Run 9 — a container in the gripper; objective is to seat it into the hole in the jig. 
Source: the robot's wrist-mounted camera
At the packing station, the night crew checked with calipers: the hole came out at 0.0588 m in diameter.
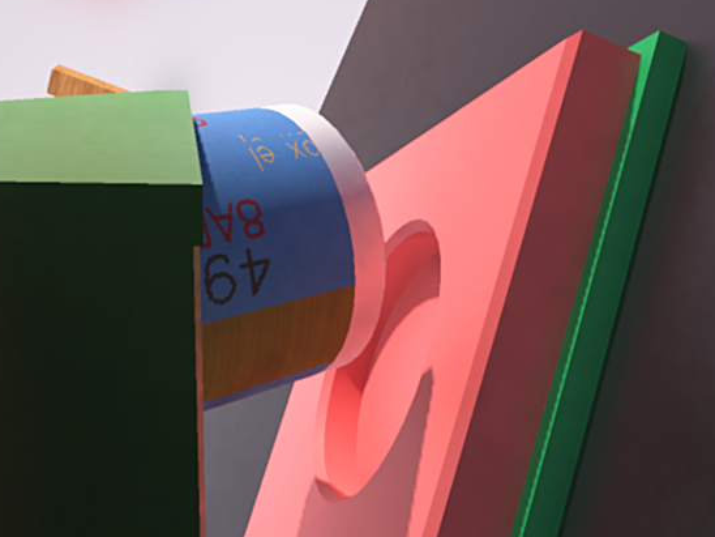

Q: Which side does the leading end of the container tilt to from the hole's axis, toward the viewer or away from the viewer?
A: Away
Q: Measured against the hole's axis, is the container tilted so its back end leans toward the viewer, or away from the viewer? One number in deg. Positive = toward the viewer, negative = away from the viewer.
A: 26
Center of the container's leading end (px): (305, 237)
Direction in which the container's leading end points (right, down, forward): [0.86, -0.19, 0.47]
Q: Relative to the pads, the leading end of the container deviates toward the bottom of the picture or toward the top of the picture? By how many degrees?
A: 0 degrees
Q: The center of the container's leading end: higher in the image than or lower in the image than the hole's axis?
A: Higher
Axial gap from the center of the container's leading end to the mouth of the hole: 22.5 mm
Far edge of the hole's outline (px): (338, 337)
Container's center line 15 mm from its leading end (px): (242, 250)
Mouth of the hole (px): (369, 356)
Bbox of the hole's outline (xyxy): [316, 227, 435, 492]
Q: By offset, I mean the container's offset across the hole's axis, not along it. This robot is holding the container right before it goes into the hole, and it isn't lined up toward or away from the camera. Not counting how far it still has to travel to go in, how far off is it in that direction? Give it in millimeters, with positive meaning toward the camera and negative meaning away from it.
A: +4.9 mm
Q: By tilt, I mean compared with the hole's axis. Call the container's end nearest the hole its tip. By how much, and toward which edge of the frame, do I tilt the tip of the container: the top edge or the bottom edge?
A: 28° toward the bottom edge
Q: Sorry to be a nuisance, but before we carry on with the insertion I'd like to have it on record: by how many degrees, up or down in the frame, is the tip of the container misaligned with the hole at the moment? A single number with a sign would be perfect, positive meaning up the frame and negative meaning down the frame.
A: +28°
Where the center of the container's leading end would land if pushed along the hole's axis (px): (405, 274)
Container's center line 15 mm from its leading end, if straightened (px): (237, 212)
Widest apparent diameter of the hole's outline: 277 px
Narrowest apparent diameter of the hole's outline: 86 px
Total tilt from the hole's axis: 37 degrees
